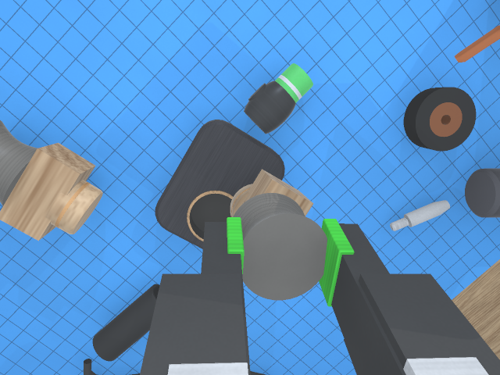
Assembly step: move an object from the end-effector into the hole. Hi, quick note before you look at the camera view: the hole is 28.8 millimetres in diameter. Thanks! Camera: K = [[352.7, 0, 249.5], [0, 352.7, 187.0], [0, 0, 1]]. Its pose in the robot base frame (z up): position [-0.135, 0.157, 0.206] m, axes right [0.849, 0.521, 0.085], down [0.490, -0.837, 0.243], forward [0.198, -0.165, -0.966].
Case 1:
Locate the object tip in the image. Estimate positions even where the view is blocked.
(254, 207)
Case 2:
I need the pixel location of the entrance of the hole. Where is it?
(215, 218)
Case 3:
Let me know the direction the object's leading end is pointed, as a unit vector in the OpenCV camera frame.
[-0.17, -0.26, 0.95]
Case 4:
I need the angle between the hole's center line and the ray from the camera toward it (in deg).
19 deg
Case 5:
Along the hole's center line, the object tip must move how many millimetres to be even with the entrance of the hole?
7 mm
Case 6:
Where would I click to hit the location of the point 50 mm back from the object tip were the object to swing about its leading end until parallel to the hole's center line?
(266, 243)
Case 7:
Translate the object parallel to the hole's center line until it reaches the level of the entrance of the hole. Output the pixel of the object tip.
(253, 203)
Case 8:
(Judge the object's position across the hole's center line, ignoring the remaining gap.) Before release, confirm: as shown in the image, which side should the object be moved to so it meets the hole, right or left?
Left
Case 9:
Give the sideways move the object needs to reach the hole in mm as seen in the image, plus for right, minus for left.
-23 mm
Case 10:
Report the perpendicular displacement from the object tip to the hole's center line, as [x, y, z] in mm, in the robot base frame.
[-14.5, -18.1, 0.0]
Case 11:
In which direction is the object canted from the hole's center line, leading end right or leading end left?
Left
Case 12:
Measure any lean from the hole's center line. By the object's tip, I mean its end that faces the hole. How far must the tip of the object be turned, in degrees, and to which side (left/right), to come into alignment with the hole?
5 degrees, right
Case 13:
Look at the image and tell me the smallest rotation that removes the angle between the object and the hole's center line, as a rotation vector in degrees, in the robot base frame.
[2, -5, 0]
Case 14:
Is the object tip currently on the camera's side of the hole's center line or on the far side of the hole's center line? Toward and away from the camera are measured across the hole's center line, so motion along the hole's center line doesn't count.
Camera's side
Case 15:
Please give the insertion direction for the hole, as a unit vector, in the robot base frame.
[0.00, 0.00, -1.00]
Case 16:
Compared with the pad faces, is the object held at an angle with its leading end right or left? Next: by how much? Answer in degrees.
Left, 5 deg
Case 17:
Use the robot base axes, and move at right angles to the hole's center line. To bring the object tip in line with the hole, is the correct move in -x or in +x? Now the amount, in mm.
-x, 14 mm
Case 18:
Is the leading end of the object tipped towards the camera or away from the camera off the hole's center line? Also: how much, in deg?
Towards, 2 deg
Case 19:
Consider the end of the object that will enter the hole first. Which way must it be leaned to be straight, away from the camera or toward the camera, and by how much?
Away from the camera, 2°
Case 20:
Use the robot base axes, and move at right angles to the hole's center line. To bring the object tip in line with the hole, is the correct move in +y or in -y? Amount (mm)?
-y, 18 mm
